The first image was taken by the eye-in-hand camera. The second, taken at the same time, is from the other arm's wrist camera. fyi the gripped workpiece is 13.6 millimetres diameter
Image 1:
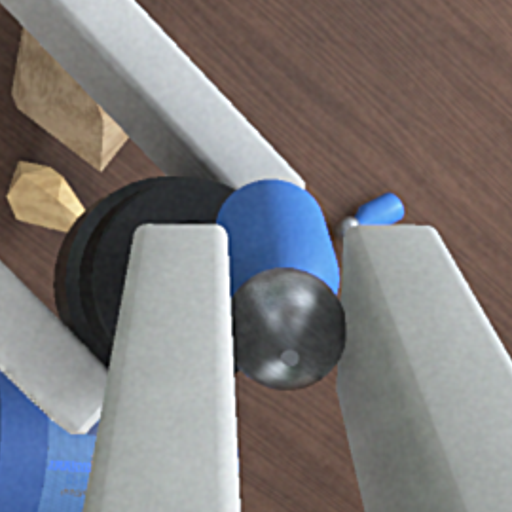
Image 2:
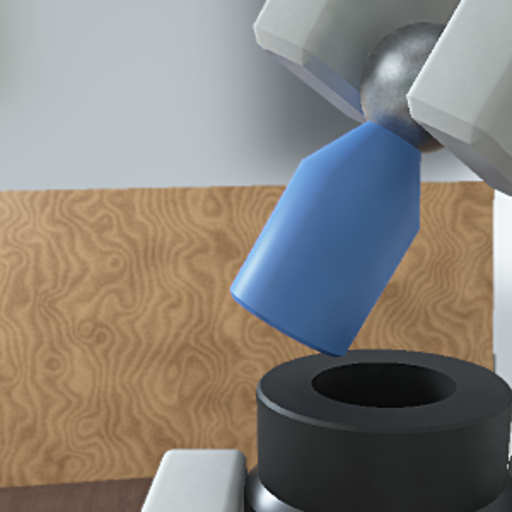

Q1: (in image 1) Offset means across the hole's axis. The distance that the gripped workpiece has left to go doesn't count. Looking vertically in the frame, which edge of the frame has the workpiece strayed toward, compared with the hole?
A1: The top edge
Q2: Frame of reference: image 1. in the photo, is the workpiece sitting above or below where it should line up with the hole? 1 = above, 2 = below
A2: 1
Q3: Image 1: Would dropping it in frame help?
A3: Yes
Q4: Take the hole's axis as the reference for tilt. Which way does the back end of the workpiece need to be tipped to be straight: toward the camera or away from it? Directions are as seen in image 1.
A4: The back end needs to be tipped away from the camera.
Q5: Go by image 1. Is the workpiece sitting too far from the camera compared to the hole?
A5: Yes
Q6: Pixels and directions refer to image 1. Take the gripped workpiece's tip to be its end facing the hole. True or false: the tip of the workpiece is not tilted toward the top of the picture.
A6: False
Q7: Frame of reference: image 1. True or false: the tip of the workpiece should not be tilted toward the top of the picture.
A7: True
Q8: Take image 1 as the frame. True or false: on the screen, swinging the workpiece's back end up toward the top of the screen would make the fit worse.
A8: False
